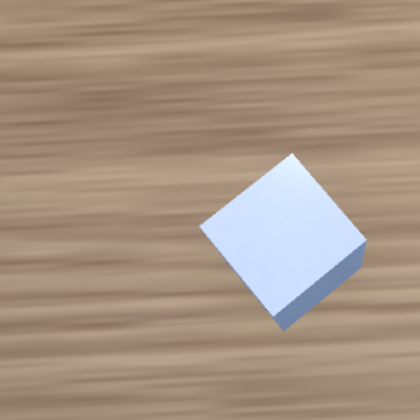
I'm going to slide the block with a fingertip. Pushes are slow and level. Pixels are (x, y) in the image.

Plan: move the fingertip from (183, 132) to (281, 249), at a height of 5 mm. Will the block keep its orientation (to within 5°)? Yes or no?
Yes
